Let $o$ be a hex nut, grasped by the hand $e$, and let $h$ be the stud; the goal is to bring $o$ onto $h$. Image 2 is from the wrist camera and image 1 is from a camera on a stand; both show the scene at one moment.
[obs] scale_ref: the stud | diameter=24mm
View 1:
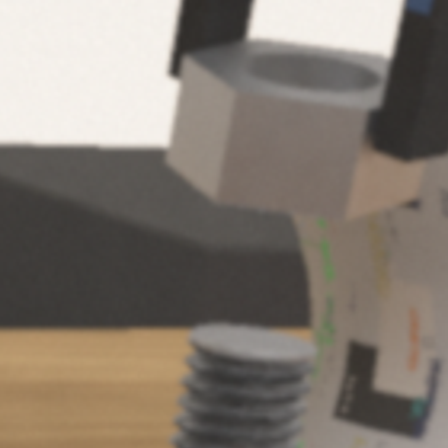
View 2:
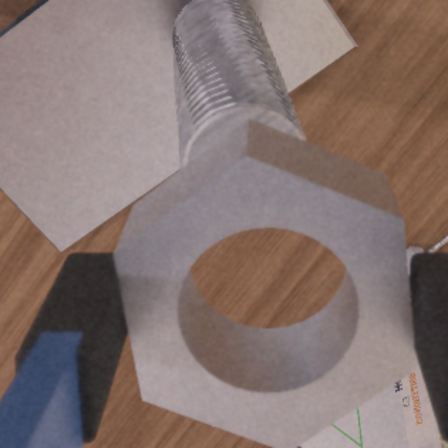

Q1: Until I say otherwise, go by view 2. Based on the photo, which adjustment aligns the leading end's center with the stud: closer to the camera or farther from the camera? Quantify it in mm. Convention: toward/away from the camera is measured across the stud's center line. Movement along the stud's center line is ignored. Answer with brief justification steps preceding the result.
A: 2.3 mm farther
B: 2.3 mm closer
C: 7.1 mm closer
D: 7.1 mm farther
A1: View 2: leading end at (268, 256), stud at (246, 167)
View 1: leading end at (288, 181), stud at (253, 338)
Let g be the gap along the axis, d the offset away from view 2's camera, and s the offset to the right in view 2
s ≈ 0.2 mm
In view 2 it looks 14.1 mm out along the axis: 0.41 g + 0.91 d = 14.1
In view 1 it looks 29.1 mm out along the axis: 0.98 g + 0.17 d + 0.09 s = 29.1
Solving: g = 29.3 mm, d = 2.3 mm
Answer: B
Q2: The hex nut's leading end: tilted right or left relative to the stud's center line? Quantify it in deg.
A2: 5° right
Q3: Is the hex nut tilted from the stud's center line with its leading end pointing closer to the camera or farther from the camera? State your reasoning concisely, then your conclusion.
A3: If it were straight, the hex nut would be seen about 29° from end-on
It's seen about 22° from end-on
Its tail end leans 29 - 22 = 7° closer to the camera, so its leading end points farther from the camera
Answer: farther
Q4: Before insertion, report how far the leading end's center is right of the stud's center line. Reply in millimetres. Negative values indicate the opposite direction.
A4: 0.2
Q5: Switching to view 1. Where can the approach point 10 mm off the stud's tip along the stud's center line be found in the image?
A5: (263, 285)
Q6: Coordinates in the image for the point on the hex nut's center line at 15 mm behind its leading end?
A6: (304, 101)
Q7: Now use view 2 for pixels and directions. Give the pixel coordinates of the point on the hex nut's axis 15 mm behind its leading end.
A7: (268, 296)
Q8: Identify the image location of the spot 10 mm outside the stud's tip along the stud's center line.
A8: (252, 191)
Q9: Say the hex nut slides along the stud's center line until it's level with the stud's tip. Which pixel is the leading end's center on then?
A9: (250, 179)
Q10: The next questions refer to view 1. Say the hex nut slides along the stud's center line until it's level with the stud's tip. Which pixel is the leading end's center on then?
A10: (259, 337)
